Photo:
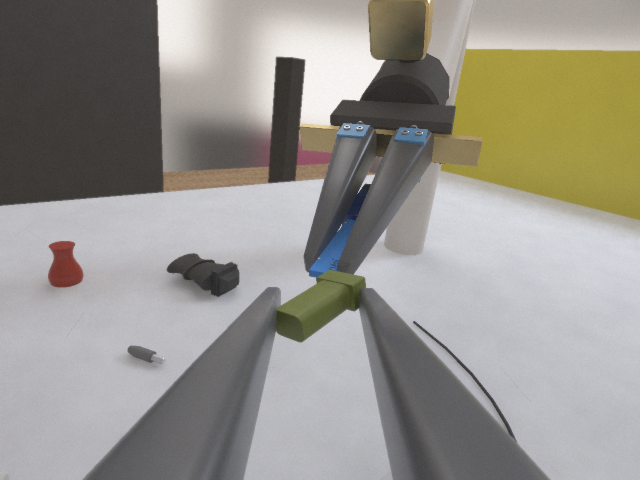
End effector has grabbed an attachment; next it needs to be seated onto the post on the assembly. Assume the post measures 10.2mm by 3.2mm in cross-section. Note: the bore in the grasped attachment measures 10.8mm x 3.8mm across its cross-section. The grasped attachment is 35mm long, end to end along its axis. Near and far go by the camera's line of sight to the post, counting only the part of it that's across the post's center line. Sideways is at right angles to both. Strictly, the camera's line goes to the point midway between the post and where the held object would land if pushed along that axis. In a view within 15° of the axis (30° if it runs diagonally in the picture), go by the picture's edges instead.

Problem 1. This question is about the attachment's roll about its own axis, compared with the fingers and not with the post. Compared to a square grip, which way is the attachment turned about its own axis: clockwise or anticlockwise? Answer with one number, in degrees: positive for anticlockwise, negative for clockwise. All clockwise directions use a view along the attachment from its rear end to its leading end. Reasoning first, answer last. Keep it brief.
Across its leading end, its midline runs from (346, 272) to (349, 297)
Square in the fingers, that would run from (348, 273) to (347, 297)
So it's rolled about 10° anticlockwise
Final answer: 10
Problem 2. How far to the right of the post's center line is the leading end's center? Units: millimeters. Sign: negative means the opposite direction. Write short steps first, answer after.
Leading end at (348, 285), post at (320, 275)
Gap along the axis ≈ 3.7 mm
Pushed straight on, it lands at (350, 280)
Its miss has a component of 28.4 px to the right
Scale that way ≈ 2.44 px/mm
Offset = 28.4 / 2.44 = 11.6 mm
Final answer: 11.6
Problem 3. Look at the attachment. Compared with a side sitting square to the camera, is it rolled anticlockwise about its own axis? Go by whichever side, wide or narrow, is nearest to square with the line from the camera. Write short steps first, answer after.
Across its leading end, its midline runs from (346, 272) to (349, 297)
Square to the camera, that would run from (340, 273) to (355, 297)
So it's rolled about 36° clockwise
Final answer: No
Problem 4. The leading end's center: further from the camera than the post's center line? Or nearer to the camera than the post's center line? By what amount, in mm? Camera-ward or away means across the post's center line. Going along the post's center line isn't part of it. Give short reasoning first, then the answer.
Leading end at (348, 285), post at (320, 275)
Gap along the axis ≈ 3.7 mm
Pushed straight on, it lands at (350, 280)
Its miss has a component of 11.2 px nearer to the camera
Scale that way ≈ 1.99 px/mm
Offset = 11.2 / 1.99 = 5.6 mm
Final answer: Nearer, 5.6 mm
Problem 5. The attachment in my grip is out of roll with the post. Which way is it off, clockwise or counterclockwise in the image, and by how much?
Counterclockwise, by 11°.
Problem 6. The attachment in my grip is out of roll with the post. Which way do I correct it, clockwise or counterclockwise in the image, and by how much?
Clockwise, by 11°.
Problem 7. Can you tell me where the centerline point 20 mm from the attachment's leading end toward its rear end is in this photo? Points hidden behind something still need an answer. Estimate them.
(315, 307)
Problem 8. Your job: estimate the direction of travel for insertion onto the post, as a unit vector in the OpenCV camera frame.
[0.34, -0.41, 0.85]
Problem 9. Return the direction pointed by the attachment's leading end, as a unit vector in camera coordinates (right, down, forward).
[0.64, -0.32, 0.70]
